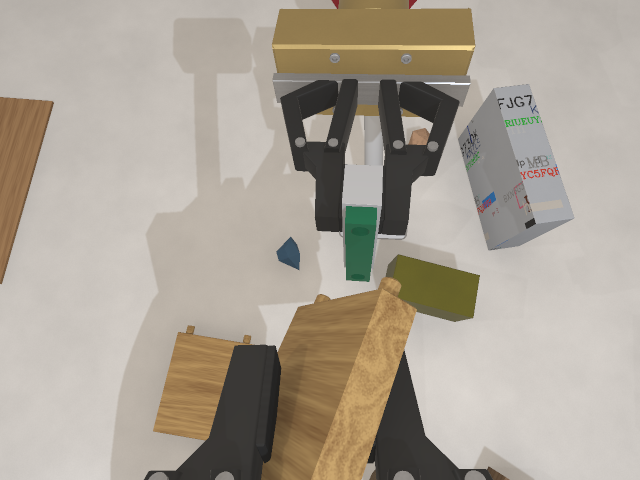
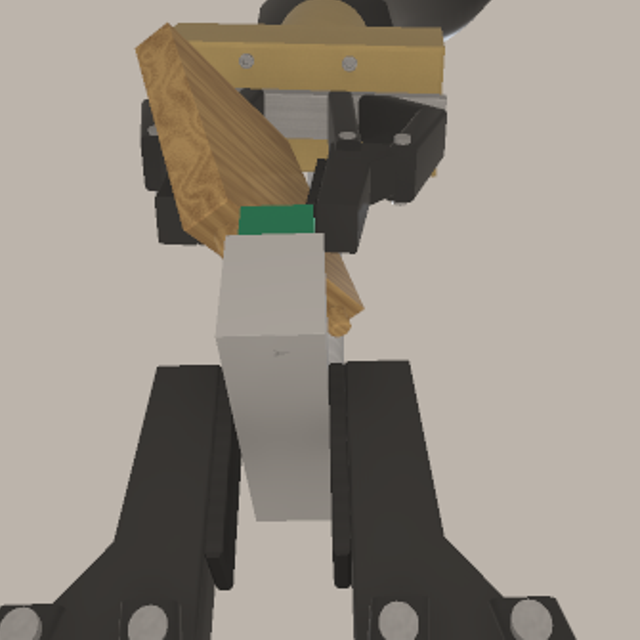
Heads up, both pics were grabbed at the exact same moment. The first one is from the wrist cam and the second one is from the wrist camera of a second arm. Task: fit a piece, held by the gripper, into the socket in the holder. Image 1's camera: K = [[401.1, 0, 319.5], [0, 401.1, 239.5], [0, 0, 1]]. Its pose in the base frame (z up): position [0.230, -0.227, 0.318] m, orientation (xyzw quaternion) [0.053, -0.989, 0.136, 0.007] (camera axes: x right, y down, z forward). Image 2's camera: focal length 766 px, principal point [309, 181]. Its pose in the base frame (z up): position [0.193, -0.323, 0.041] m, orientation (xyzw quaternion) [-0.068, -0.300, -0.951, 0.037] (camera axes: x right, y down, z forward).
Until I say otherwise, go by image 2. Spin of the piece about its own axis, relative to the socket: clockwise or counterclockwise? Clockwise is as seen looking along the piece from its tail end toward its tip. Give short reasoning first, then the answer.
Across its tip, its midline runs from [282, 302] to [302, 288]
Matched to the socket, that would run from [280, 298] to [304, 292]
So it's rolled about 31° clockwise
So: Clockwise

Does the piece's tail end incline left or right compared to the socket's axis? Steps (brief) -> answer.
Tip at [292, 295]
50 mm back along its center line: [238, 151]
If it were straight, that would be at [294, 143]
The difference has a component of 56.6 px left
At about 3.78 px/mm, that's 56.6 / 3.78 = 15.0 mm
Its tail end leans asin(15.0 / 50) = 17° that way, so its tip points right
So: Left

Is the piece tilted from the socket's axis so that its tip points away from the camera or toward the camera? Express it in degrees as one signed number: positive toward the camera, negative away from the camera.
1

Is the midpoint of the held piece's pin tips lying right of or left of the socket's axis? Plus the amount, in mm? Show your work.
Tip at [292, 295], socket at [287, 313]
Gap along the axis ≈ 23.3 mm
Pushed straight in, it lands at [290, 390]
Its miss has a component of 4.2 px right
Scale that way ≈ 5.4 px/mm
Offset = 4.2 / 5.4 = 0.8 mm
So: 0.8 mm right

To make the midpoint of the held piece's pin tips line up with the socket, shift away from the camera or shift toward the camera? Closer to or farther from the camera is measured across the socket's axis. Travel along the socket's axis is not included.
Toward

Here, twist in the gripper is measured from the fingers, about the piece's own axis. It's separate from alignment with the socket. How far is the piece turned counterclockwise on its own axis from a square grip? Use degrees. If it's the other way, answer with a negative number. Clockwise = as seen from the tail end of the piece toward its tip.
-31
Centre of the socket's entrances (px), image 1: [358, 256]
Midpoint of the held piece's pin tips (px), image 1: [353, 290]
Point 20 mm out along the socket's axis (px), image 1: [356, 304]
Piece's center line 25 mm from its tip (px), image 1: [323, 364]
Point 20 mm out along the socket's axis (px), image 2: [289, 228]
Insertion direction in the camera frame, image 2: [0.00, 0.70, -0.72]
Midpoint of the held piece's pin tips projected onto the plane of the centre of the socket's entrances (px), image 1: [357, 226]

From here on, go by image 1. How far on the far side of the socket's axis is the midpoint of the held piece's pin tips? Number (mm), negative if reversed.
-25.5

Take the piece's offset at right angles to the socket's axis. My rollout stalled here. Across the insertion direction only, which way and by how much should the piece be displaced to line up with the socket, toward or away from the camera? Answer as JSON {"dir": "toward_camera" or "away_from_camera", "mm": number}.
{"dir": "away_from_camera", "mm": 25.5}
